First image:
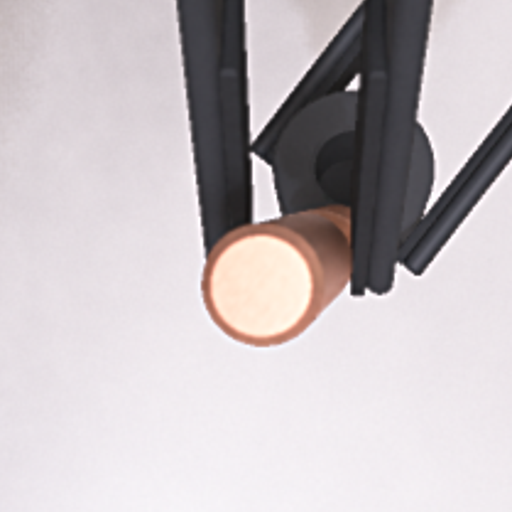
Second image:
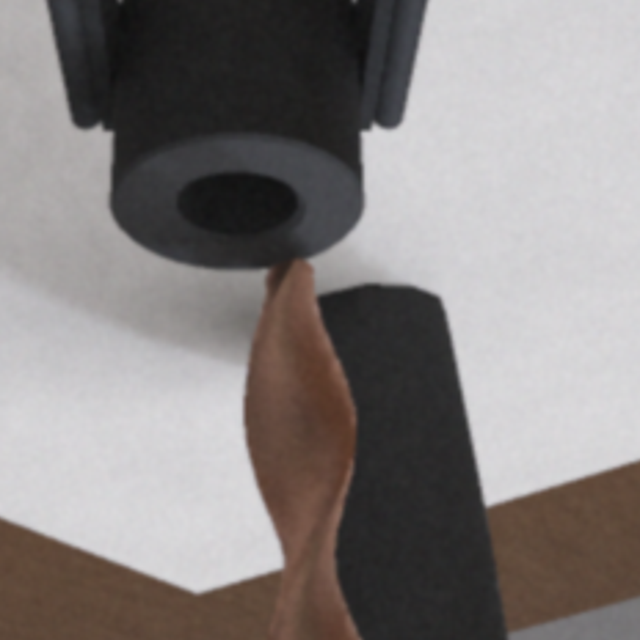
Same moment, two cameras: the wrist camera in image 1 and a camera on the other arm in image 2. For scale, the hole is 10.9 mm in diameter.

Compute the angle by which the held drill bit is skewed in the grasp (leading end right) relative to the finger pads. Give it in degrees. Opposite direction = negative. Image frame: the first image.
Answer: 6
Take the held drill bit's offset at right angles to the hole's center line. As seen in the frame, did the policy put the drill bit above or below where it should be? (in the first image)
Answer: Below
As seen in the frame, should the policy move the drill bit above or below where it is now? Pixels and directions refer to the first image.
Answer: Above
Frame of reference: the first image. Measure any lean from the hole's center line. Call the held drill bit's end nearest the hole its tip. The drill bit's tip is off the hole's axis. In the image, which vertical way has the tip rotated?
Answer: Up
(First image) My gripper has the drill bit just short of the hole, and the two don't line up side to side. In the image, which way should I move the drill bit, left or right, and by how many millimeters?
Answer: Right, 2.2 mm
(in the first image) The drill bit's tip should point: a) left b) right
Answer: a
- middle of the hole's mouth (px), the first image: [353, 167]
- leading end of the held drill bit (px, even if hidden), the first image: [337, 241]
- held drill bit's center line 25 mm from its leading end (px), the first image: [321, 251]
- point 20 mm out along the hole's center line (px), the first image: [355, 134]
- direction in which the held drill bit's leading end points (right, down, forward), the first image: [0.08, -0.30, 0.95]
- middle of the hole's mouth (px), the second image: [237, 209]
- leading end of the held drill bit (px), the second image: [289, 276]
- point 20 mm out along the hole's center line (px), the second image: [237, 412]
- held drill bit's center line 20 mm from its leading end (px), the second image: [303, 484]
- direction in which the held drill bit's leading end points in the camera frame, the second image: [-0.06, -0.98, 0.18]
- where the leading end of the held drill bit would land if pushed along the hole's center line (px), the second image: [288, 265]
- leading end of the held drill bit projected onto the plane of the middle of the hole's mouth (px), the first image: [337, 243]
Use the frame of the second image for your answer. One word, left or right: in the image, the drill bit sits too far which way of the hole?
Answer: right
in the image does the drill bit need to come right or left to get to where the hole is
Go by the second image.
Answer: left
